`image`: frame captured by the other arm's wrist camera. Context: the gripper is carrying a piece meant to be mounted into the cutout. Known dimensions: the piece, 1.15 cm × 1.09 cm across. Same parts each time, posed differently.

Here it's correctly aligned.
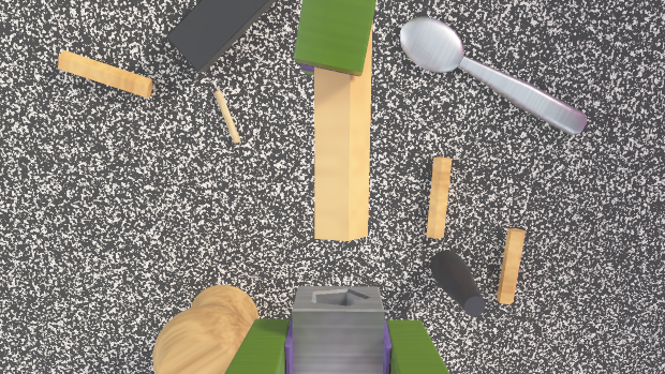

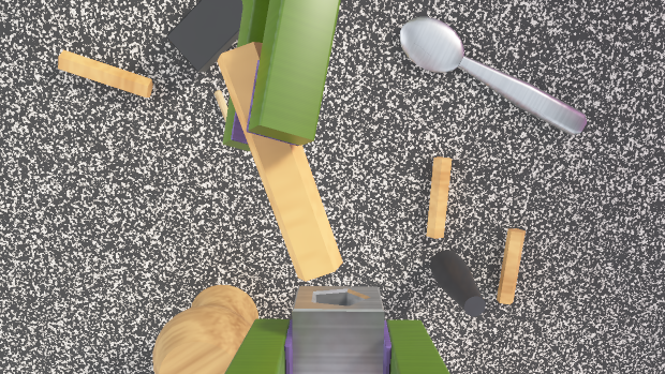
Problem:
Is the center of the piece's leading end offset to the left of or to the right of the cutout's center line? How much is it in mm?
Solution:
left, 4 mm
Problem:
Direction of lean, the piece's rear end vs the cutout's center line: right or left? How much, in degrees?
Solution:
left, 19°
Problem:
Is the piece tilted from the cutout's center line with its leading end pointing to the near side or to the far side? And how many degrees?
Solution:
near side, 1°
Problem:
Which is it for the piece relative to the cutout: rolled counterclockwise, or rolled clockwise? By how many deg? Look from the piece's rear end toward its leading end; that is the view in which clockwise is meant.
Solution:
counterclockwise, 19°
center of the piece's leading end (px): (320, 271)
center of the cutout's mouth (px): (338, 296)

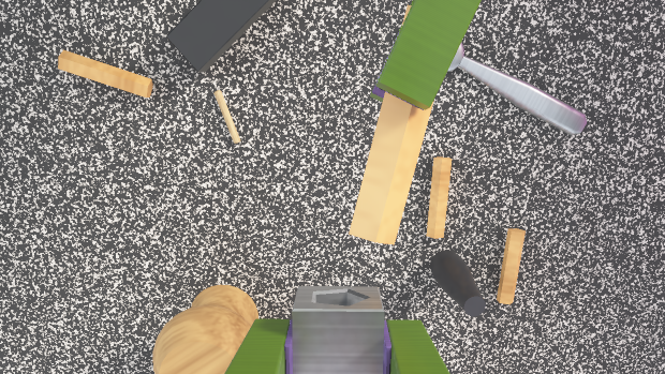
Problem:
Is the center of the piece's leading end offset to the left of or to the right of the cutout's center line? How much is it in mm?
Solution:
right, 7 mm
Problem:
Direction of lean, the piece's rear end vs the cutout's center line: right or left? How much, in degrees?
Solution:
right, 14°
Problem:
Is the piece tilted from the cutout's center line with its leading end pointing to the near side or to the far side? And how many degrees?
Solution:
near side, 3°
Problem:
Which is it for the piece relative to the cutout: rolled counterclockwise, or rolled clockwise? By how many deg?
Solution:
clockwise, 10°
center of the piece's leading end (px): (370, 238)
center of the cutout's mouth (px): (338, 296)

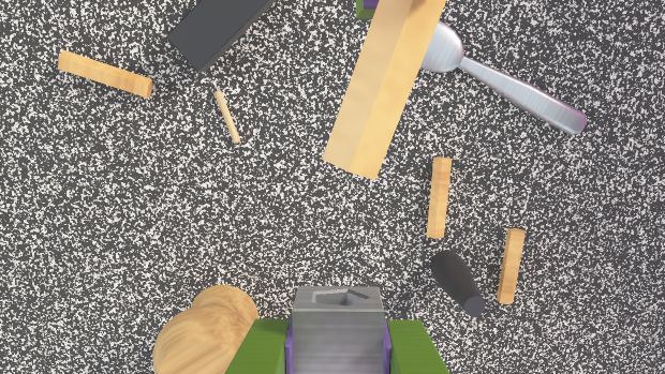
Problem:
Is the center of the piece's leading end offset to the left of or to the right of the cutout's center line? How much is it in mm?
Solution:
right, 2 mm
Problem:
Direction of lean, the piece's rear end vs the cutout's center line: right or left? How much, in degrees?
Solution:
right, 20°
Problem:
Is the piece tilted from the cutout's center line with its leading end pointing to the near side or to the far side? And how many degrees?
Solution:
far side, 2°
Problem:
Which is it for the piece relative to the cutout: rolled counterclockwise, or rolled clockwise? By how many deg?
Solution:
clockwise, 20°
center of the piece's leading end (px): (348, 168)
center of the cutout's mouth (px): (338, 296)

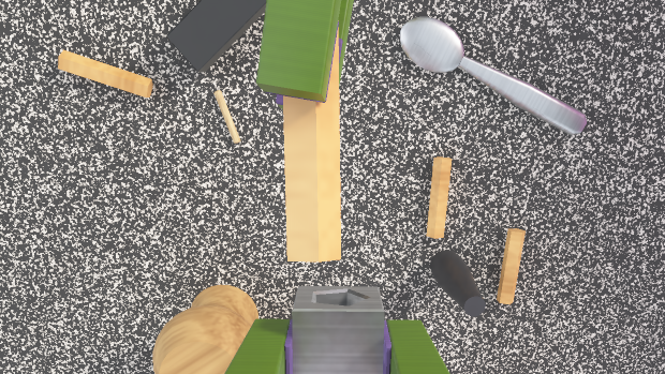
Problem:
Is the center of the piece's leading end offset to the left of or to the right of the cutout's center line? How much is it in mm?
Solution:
left, 5 mm
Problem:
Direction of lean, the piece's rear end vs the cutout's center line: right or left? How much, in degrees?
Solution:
left, 1°
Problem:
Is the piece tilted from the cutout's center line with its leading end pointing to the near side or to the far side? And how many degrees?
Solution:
near side, 8°
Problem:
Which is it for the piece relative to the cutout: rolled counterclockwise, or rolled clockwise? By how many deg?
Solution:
clockwise, 4°
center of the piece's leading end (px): (312, 259)
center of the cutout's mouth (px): (338, 296)

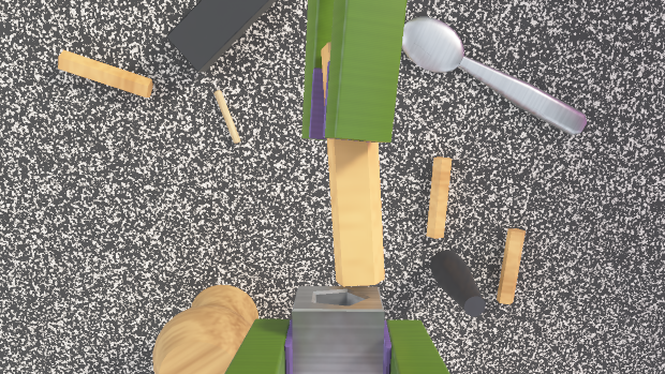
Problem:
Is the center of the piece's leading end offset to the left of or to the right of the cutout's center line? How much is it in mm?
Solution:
right, 5 mm
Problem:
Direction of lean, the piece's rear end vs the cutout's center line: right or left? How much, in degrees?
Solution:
left, 4°
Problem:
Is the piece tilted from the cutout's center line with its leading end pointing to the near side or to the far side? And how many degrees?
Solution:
near side, 4°
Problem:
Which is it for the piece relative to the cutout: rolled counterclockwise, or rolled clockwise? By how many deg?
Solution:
counterclockwise, 13°
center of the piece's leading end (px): (359, 281)
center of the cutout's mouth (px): (338, 296)
